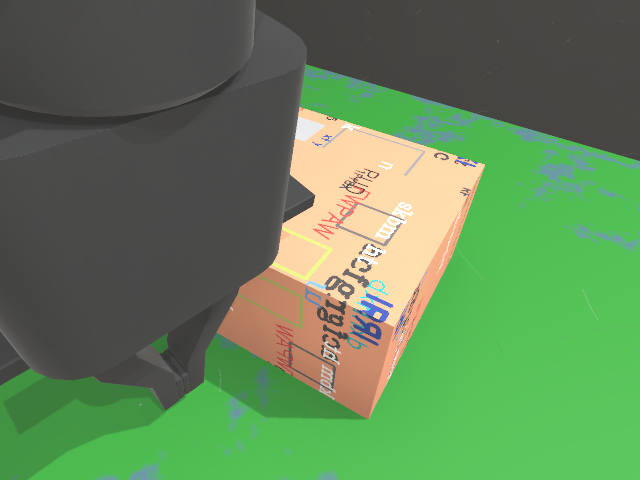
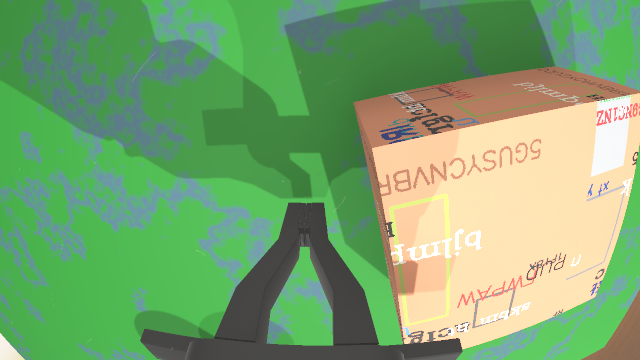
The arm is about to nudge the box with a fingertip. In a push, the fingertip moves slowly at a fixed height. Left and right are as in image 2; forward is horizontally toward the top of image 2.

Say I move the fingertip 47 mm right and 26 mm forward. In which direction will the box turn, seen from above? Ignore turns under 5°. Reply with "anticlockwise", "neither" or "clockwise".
clockwise

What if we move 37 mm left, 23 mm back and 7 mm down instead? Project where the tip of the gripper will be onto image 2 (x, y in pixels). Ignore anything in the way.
[243, 238]
